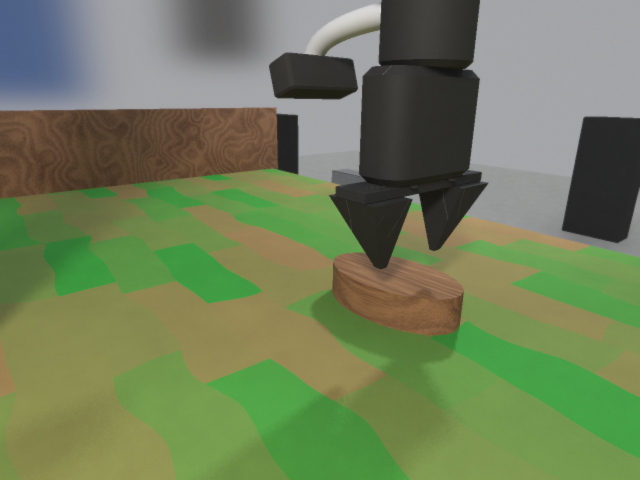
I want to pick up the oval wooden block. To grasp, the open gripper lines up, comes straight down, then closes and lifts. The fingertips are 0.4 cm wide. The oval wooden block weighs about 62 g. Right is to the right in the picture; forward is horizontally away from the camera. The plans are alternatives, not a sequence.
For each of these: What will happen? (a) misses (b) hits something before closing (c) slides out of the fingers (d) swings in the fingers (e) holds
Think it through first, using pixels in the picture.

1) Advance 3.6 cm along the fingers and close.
Open fingertips: (380, 321) and (426, 300)
Their height above the table: 0.7 cm
Way in: a finger hits the oval wooden block at (427, 277).
Answer: b

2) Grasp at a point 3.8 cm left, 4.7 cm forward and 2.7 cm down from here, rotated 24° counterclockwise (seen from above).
Open fingertips: (329, 279) and (353, 259)
Their height above the table: 1.6 cm
Way in: clear.
The fingers overlap it by 0.8 cm from their tips.
They meet a corner or a slope.
That's too steep for friction to hold.
Answer: c
